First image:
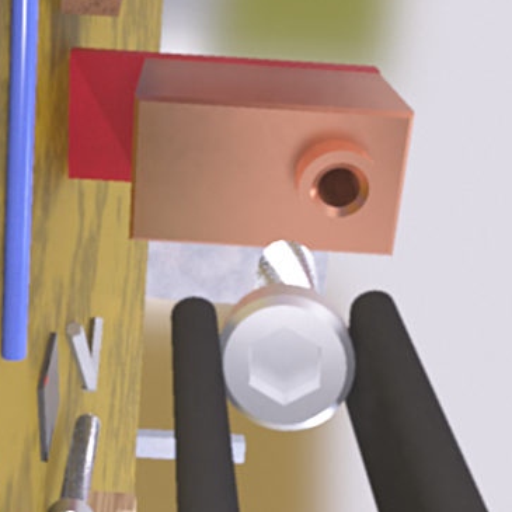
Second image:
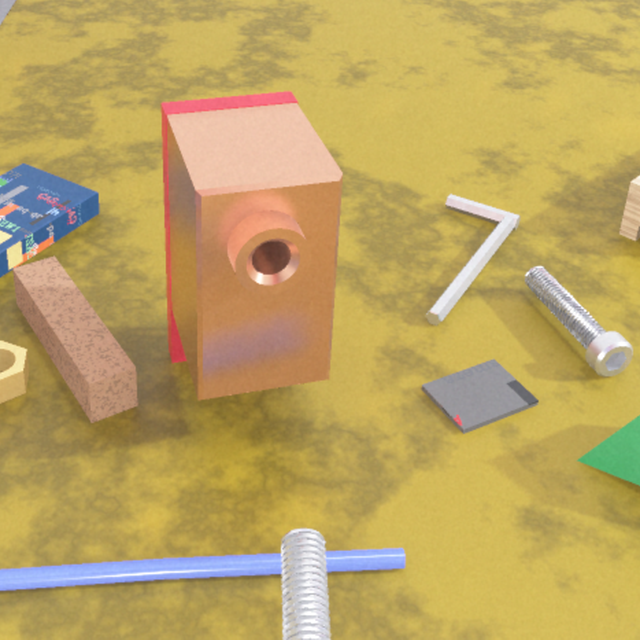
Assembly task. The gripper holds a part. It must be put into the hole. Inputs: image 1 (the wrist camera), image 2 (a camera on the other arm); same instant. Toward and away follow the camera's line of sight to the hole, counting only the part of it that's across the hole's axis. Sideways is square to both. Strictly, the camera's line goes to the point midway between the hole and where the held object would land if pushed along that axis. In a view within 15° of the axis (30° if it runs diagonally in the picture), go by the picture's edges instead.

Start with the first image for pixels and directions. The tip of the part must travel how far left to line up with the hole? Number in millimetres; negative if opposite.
-15.8
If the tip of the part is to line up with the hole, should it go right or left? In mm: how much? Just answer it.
Right, 15.8 mm
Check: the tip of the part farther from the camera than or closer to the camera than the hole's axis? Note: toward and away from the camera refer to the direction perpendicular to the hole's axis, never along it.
Closer
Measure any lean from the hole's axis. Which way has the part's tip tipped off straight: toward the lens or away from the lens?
Away from the lens, by 16°.
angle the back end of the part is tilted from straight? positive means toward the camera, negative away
+16°
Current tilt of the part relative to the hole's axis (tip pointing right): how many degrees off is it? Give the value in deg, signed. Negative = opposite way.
+1
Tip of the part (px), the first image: (286, 267)
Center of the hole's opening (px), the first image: (340, 190)
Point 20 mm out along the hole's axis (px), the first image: (353, 220)
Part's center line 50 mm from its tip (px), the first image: (284, 355)
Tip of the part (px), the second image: (302, 540)
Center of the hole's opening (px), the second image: (273, 262)
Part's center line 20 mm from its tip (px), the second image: (306, 627)
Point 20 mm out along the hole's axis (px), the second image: (293, 304)
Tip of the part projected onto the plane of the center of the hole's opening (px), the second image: (229, 333)
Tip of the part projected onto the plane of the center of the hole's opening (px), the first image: (258, 140)
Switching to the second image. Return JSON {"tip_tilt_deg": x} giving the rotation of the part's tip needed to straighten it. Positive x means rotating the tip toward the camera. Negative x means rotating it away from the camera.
{"tip_tilt_deg": -2}
